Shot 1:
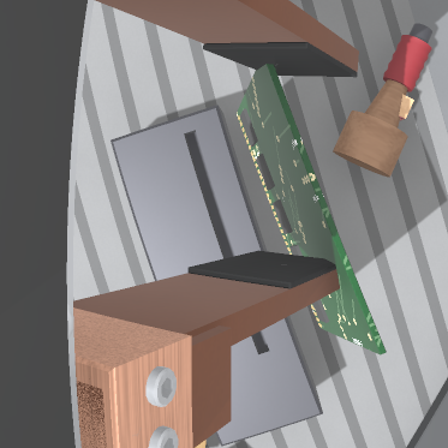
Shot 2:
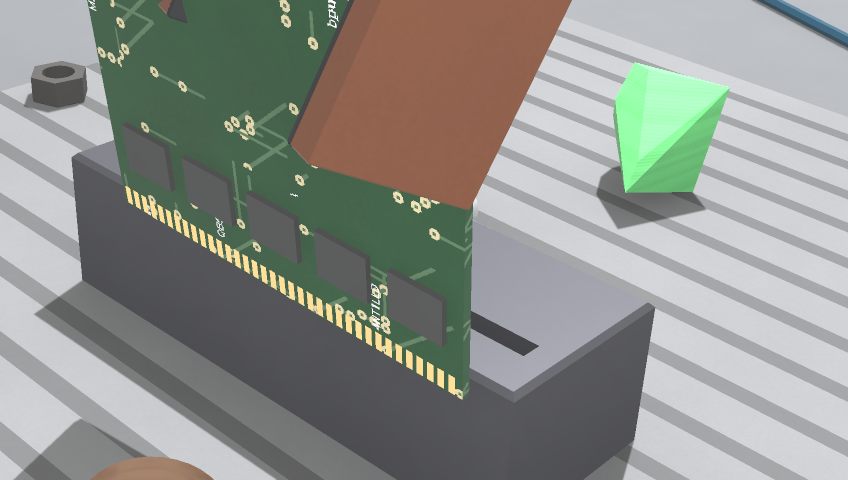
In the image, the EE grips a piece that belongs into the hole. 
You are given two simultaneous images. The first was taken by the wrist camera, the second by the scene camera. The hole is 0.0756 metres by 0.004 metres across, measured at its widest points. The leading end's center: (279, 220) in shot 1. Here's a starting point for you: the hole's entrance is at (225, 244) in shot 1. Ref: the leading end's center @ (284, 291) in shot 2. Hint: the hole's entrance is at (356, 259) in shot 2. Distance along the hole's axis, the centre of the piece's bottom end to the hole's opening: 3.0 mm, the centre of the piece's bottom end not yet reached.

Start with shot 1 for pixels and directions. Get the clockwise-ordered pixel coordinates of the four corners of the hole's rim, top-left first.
(183, 133), (195, 129), (269, 351), (258, 354)
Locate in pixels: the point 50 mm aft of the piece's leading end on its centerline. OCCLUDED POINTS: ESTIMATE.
(314, 207)
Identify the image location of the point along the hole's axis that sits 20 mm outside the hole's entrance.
(221, 252)
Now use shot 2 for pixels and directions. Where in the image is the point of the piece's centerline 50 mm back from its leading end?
(256, 19)
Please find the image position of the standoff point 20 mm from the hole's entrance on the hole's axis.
(359, 154)
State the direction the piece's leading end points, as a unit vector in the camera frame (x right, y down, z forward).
[0.01, 0.76, 0.65]
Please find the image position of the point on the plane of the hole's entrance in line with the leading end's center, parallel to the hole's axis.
(284, 306)
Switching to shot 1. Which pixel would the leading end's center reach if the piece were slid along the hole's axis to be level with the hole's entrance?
(278, 219)
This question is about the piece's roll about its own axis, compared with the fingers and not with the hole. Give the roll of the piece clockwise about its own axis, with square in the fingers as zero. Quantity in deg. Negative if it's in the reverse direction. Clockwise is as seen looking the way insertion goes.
-24
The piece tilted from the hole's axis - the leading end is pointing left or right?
Left
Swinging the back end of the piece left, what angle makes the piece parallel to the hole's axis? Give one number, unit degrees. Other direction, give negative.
8
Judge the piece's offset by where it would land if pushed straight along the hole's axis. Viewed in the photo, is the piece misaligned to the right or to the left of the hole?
Right
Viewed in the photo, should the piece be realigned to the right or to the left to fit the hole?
Left
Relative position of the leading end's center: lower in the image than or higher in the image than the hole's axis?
Higher
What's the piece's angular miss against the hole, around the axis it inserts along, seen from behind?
3 degrees counterclockwise
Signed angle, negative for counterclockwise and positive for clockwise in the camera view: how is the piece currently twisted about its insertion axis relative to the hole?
-3°
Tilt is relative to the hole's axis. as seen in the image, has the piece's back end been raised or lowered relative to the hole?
it's been raised.
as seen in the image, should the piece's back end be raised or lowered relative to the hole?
it should be lowered.
